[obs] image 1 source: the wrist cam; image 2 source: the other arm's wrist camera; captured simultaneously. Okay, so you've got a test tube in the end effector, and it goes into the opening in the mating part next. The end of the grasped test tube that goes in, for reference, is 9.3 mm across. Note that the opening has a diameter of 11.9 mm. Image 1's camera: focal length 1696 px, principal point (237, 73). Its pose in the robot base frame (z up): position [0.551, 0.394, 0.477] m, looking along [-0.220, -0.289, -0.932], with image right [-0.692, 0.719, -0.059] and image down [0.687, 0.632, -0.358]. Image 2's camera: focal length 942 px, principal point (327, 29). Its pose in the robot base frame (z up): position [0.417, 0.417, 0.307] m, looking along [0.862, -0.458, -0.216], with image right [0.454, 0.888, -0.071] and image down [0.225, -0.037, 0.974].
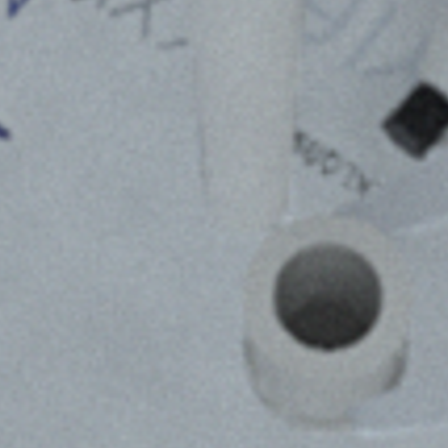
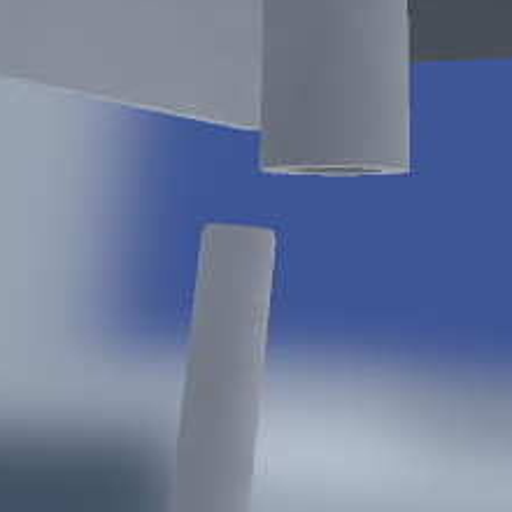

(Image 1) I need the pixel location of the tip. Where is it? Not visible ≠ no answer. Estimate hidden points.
(247, 195)

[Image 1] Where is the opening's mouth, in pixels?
(327, 296)

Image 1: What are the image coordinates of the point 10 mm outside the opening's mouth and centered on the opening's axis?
(328, 280)

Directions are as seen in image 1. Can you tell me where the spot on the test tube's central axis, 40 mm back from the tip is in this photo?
(245, 43)

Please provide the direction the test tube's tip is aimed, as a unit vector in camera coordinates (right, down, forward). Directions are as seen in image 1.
[0.01, 0.39, 0.92]

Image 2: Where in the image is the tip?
(239, 227)

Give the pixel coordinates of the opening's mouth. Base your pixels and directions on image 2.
(334, 170)

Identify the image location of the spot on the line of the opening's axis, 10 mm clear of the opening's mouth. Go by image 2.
(334, 254)

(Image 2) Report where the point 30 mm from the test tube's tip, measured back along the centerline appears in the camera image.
(212, 487)

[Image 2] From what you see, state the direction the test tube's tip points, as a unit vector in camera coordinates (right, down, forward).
[0.08, -0.96, 0.27]

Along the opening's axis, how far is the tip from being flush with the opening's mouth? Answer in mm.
7 mm

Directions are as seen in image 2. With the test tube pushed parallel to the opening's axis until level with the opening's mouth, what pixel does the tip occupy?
(241, 172)

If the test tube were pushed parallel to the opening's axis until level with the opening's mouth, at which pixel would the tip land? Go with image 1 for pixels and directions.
(249, 209)

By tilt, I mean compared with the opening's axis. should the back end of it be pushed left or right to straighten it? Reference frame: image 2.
right

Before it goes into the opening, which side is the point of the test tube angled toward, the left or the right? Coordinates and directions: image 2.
It's angled toward the right.

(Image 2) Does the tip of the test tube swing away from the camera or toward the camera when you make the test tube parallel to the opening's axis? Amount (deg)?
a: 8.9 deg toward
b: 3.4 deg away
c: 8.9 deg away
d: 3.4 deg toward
d

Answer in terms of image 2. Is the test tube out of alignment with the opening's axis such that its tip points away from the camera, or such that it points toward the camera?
away

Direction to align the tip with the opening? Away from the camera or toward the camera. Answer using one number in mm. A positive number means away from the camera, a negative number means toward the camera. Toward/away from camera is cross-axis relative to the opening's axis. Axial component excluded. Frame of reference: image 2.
-5

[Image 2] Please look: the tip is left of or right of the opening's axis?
left

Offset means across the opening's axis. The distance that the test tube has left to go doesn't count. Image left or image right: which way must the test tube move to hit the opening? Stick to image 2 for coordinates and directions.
Image right

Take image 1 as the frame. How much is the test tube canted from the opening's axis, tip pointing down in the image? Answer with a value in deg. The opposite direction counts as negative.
5.4

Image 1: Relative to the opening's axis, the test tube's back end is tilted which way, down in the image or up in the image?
up
